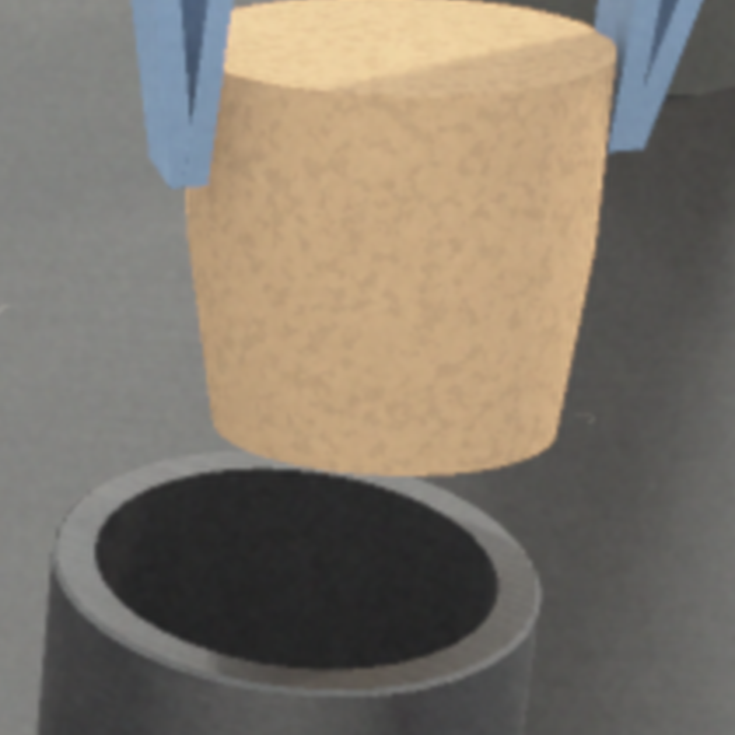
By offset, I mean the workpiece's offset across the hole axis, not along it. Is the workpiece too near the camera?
No
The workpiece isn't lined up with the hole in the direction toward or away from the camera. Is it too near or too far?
Too far
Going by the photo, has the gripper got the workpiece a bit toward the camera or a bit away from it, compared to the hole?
A bit away from the camera, 5.8 mm.
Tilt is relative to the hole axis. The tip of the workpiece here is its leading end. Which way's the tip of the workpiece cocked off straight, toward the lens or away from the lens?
Toward
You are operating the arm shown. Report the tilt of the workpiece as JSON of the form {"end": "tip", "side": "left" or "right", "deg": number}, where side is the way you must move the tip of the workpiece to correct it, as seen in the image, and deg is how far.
{"end": "tip", "side": "left", "deg": 4}
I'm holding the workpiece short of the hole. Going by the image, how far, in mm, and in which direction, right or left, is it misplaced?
5.7 mm, right
